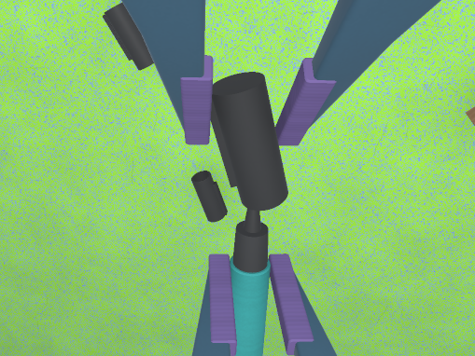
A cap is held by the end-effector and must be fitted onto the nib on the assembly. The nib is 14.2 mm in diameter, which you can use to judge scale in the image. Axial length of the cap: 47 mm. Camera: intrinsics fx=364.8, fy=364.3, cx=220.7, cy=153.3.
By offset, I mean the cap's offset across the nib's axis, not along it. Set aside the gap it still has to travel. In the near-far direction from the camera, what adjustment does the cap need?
Move it nearer the camera.

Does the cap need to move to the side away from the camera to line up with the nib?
No

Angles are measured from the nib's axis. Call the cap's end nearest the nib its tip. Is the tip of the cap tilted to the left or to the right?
The tip is tilted to the right.

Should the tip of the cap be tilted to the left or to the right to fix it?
The tip should be tilted to the left.

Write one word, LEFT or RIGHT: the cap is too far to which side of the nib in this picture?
RIGHT

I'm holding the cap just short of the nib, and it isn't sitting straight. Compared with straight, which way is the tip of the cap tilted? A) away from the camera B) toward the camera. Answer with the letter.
A
